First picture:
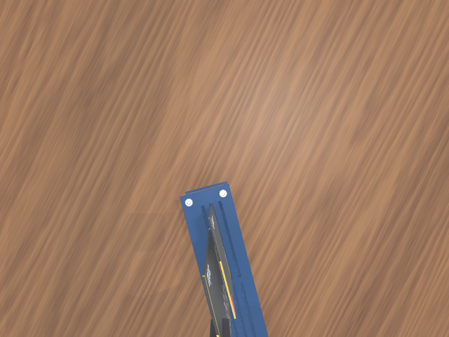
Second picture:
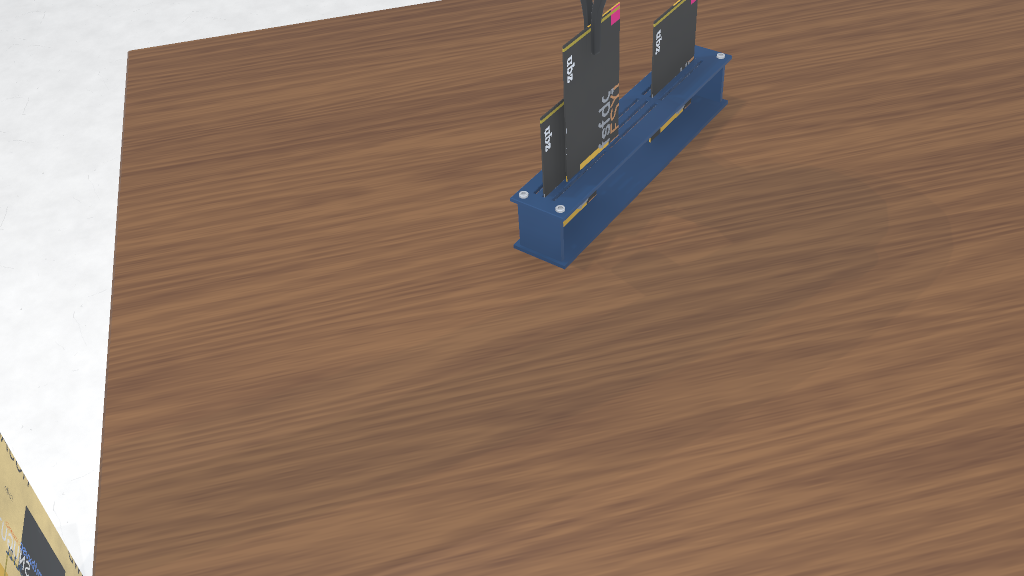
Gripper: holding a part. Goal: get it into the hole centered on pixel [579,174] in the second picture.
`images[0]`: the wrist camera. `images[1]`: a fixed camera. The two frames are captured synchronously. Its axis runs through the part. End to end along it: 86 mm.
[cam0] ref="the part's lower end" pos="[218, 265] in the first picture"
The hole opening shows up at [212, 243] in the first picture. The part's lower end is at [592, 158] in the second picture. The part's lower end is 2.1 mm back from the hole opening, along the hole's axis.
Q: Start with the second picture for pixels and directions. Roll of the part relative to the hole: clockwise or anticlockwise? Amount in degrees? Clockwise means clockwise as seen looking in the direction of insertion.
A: clockwise, 1°
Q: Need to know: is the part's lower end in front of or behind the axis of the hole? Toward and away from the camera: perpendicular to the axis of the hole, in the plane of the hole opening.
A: behind
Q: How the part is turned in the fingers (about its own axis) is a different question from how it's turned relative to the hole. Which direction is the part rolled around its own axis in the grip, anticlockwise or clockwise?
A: anticlockwise
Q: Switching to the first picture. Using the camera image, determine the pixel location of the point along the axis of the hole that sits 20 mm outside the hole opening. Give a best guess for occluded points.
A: [211, 252]
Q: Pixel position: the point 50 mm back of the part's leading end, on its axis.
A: [219, 300]
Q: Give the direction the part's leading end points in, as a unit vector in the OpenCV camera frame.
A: [-0.02, -0.01, 1.00]
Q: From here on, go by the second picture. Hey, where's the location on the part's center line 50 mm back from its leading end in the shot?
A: [592, 83]
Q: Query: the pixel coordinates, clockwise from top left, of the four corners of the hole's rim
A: [552, 199], [603, 151], [605, 151], [554, 200]
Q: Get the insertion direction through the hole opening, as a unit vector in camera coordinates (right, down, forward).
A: [0.06, 0.74, 0.67]
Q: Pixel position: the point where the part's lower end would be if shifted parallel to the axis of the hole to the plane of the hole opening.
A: [592, 161]
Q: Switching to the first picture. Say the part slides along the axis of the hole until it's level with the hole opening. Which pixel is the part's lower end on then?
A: [218, 264]
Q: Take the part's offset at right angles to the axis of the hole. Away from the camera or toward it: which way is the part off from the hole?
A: away
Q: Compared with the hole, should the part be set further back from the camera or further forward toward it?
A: Further forward
